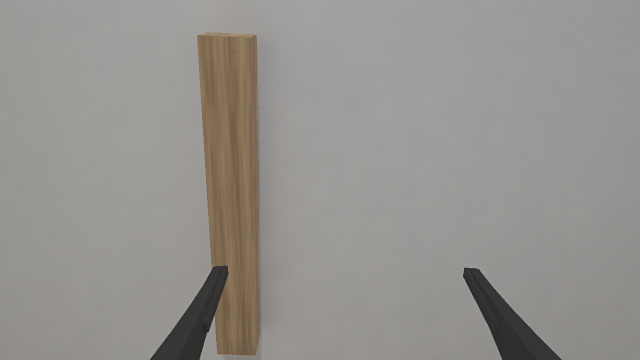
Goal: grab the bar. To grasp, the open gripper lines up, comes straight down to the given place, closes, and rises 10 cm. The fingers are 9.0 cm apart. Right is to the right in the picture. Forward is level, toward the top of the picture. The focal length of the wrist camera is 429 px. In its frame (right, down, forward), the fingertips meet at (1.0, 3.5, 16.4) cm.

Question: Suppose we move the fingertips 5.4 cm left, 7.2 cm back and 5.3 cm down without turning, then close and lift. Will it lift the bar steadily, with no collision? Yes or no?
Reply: Yes

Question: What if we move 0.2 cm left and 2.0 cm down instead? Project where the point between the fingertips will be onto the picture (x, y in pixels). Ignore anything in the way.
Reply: (337, 243)

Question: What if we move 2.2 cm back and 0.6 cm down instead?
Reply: (343, 305)
